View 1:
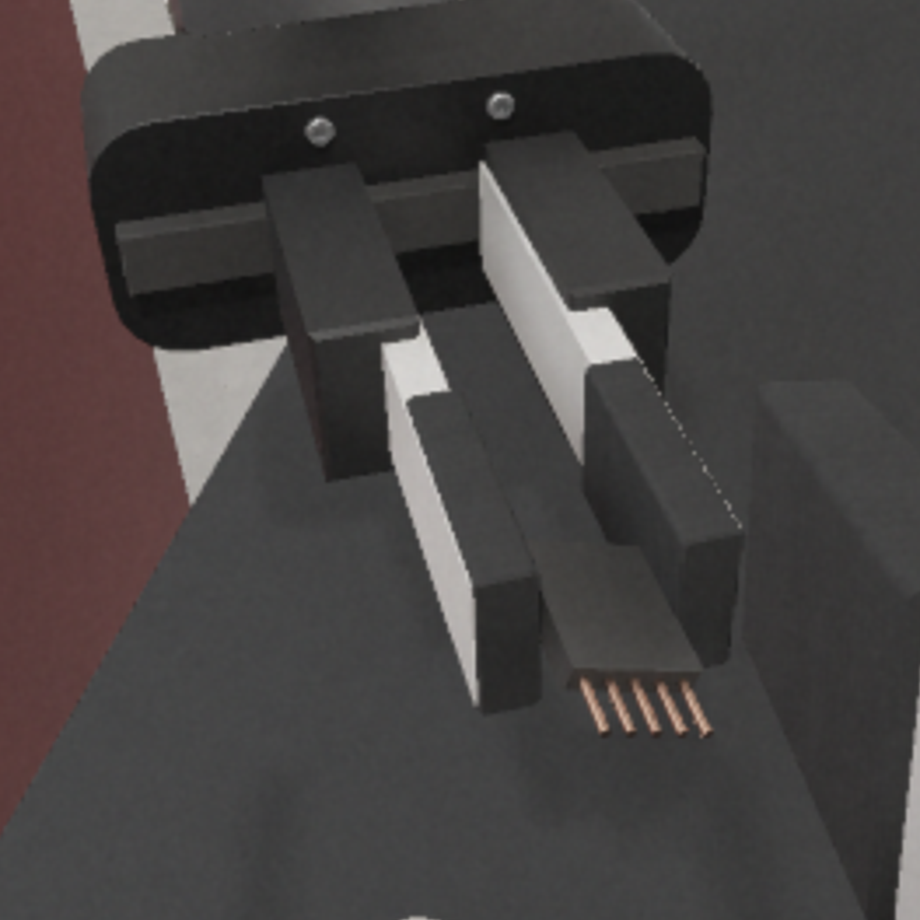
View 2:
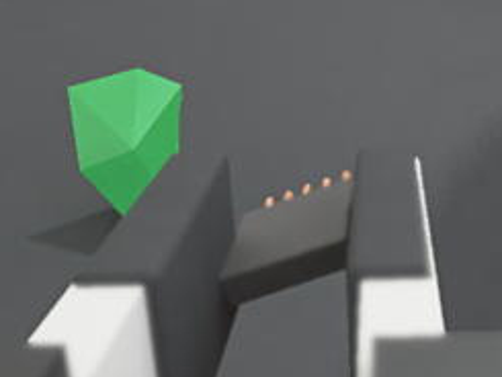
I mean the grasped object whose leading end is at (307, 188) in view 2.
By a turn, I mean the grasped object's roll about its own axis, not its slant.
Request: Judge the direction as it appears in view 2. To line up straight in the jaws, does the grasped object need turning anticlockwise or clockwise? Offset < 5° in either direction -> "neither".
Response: clockwise
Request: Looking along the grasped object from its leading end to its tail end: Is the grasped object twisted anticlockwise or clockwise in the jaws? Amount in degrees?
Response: clockwise, 19°
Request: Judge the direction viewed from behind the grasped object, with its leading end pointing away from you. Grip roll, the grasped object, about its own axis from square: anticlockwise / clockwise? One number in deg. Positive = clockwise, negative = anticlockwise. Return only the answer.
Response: -19
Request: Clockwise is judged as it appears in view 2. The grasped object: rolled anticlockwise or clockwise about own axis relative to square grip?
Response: anticlockwise
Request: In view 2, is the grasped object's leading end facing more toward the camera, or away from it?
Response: away
